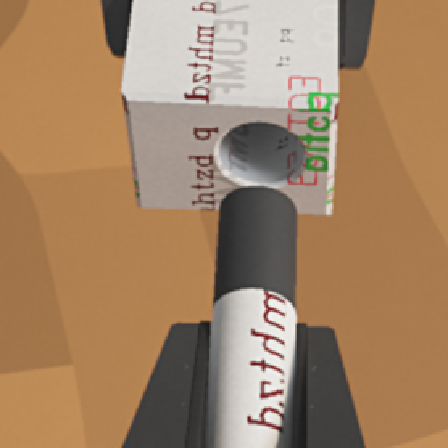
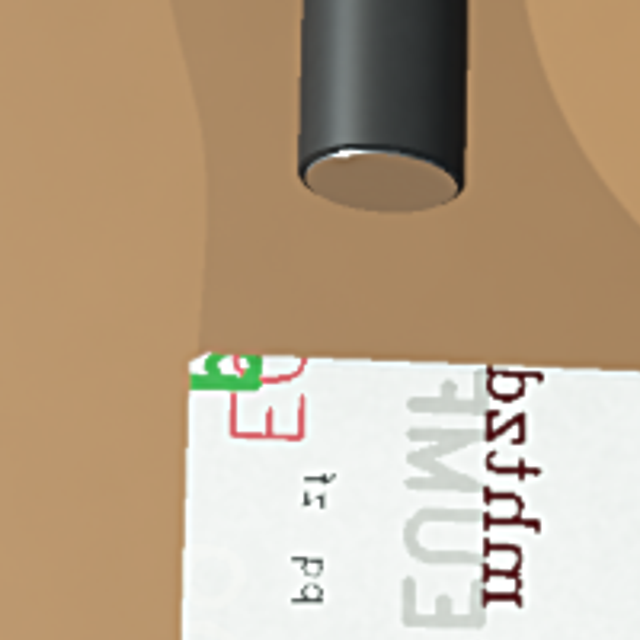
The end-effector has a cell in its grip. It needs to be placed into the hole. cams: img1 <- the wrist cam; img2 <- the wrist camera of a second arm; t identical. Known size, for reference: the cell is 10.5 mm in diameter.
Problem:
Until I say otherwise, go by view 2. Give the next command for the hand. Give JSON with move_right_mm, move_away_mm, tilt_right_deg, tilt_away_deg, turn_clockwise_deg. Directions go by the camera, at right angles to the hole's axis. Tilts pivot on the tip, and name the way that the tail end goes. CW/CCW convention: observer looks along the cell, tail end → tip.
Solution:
{"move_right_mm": 0.2, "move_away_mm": 3.3, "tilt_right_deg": 0, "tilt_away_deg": 0, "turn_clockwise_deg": 0}
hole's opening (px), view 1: (261, 156)
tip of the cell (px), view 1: (258, 210)
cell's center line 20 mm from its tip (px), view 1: (253, 328)
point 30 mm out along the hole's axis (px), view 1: (254, 323)
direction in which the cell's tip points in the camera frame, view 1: [-0.03, -0.84, 0.54]
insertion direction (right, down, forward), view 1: [-0.03, -0.84, 0.54]
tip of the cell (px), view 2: (381, 184)
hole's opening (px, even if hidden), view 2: (378, 408)
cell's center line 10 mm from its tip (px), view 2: (385, 31)
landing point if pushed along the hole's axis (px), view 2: (376, 392)
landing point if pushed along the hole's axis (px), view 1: (260, 139)

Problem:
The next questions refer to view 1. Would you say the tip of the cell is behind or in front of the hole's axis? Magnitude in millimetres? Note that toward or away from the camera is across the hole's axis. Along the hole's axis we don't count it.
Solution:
3.3 mm in front

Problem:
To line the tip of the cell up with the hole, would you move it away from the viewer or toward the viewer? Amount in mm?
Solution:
3.3 mm away
